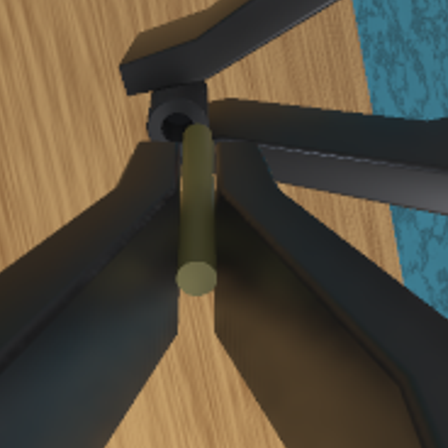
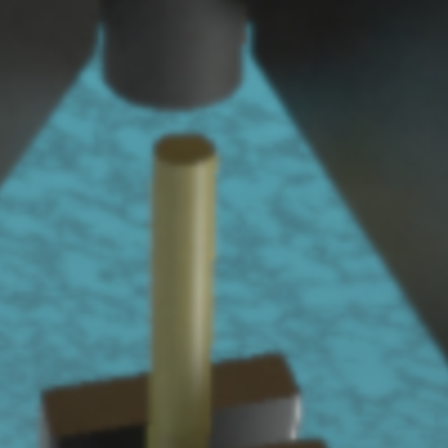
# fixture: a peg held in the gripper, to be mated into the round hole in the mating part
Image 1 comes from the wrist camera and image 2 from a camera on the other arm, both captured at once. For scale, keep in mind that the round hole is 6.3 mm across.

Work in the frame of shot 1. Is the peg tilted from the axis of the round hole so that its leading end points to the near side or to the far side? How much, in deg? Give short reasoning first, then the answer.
If it were straight, the peg would be seen about 21° from end-on
It's seen about 22° from end-on
Its back end leans 22 - 21 = 1° to the far side, so its leading end points to the near side
Answer: 1 deg to the near side
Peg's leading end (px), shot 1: (197, 137)
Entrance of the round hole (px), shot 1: (177, 128)
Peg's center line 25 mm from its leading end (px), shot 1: (197, 195)
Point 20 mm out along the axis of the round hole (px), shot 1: (174, 170)
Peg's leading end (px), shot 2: (184, 148)
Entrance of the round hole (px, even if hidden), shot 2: (172, 78)
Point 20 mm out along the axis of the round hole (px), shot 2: (167, 277)
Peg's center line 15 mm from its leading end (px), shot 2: (181, 299)
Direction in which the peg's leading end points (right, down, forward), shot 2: [0.02, -0.94, -0.34]
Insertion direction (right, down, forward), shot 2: [0.03, -0.94, -0.34]
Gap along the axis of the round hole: 4.5 mm
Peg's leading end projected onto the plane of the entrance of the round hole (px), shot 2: (185, 100)
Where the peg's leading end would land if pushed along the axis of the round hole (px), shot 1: (197, 129)
